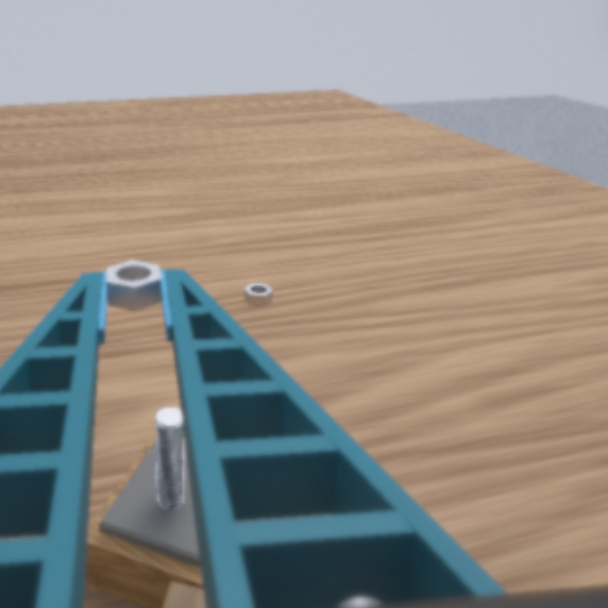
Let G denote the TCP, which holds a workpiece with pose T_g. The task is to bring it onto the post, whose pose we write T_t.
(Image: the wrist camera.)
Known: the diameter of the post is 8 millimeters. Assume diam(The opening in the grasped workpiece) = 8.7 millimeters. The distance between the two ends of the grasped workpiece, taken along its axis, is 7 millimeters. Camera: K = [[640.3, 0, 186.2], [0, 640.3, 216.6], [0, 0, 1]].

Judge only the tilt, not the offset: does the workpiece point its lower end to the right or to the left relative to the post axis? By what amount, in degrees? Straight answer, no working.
0°
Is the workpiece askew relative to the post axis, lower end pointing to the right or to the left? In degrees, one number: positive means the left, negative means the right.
0
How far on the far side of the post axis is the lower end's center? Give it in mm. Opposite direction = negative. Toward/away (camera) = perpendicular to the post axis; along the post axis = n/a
-0.6
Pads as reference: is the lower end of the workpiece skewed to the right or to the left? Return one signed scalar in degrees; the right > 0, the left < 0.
0
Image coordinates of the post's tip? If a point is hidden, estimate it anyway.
x=170, y=416
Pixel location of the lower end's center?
x=134, y=297
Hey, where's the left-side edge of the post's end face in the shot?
x=155, y=416
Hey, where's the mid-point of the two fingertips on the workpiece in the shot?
x=133, y=277
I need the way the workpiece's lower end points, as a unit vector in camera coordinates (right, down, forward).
[0.00, 0.93, 0.36]
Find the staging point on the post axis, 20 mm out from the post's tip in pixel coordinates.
x=169, y=352
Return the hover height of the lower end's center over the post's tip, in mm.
36.6 mm
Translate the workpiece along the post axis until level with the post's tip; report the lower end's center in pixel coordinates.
x=138, y=419
